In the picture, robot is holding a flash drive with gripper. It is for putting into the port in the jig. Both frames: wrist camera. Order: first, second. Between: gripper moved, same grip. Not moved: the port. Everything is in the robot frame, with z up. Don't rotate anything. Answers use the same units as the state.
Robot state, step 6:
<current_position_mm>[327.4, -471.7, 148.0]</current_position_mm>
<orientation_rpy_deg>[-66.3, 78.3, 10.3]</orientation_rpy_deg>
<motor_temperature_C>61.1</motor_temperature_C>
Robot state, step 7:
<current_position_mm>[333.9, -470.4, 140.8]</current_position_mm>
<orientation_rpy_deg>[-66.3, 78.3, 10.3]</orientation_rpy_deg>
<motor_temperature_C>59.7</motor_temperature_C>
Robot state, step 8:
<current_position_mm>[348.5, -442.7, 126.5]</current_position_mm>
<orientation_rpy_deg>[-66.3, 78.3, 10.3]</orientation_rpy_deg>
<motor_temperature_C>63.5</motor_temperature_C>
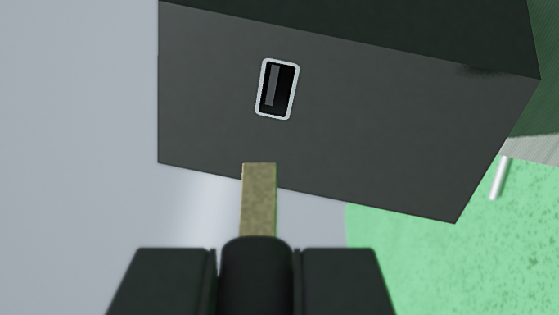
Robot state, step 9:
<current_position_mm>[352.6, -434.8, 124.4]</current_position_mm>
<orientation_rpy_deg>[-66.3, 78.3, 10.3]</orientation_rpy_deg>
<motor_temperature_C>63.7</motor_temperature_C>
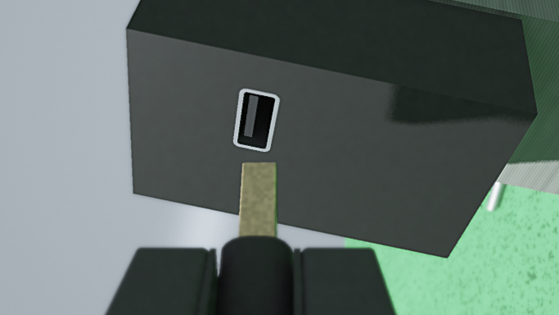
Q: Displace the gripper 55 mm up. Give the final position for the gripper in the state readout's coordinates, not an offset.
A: [352.6, -434.8, 179.4]
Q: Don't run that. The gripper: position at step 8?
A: [348.5, -442.7, 126.5]
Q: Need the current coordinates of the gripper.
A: [352.6, -434.8, 124.4]
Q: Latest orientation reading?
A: [-66.3, 78.3, 10.3]
